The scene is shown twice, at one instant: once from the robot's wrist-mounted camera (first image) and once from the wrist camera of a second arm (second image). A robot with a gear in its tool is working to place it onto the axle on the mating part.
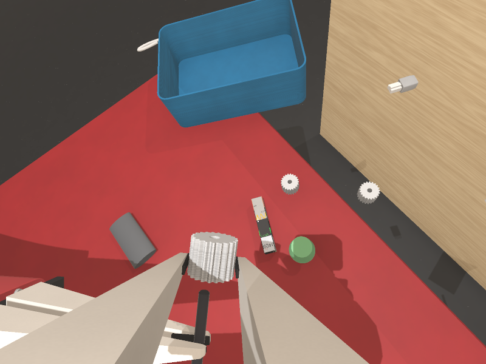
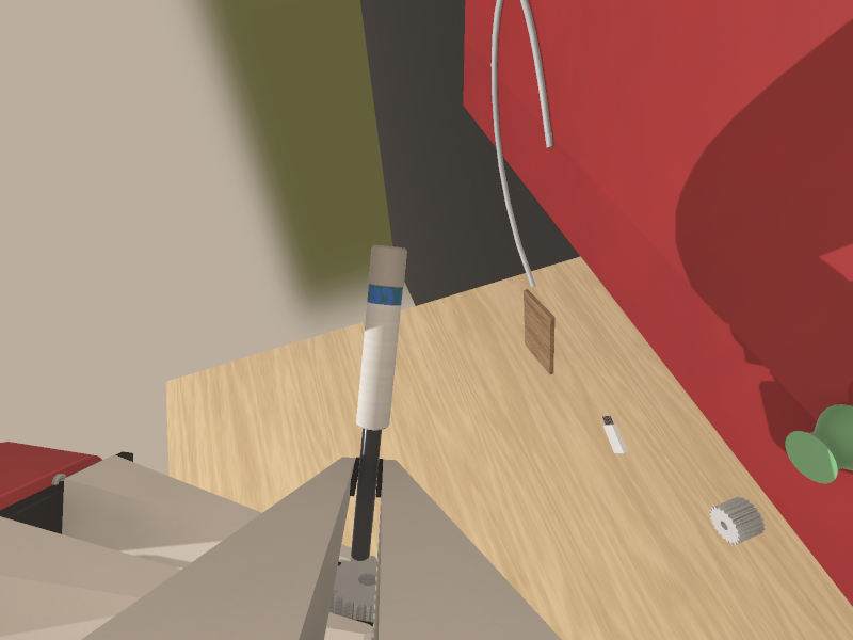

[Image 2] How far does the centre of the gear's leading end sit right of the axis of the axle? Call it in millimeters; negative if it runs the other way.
3.0
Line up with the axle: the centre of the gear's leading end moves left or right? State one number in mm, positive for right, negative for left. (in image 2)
-3.0
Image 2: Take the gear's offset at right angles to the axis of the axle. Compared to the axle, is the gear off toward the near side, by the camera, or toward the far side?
Toward the far side, 1.7 mm.
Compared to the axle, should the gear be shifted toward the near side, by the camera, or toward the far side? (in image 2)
Toward the near side, 1.7 mm.
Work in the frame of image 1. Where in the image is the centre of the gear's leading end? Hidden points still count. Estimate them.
[210, 274]
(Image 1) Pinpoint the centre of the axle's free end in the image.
[204, 291]
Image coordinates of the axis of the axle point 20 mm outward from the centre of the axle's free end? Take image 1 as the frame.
[208, 252]
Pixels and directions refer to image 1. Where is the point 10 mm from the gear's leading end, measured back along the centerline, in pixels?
[212, 254]
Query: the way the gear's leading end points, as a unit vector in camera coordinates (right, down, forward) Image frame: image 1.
[-0.12, 0.99, 0.02]
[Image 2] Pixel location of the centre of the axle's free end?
[360, 556]
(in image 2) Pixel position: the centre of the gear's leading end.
[368, 579]
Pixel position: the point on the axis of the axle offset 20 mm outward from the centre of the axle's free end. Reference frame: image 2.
[354, 619]
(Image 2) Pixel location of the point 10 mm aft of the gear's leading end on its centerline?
[365, 609]
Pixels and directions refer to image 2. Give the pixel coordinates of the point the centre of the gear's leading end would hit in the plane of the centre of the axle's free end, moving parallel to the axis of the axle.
[370, 554]
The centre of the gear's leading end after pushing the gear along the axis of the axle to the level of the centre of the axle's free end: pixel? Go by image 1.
[209, 289]
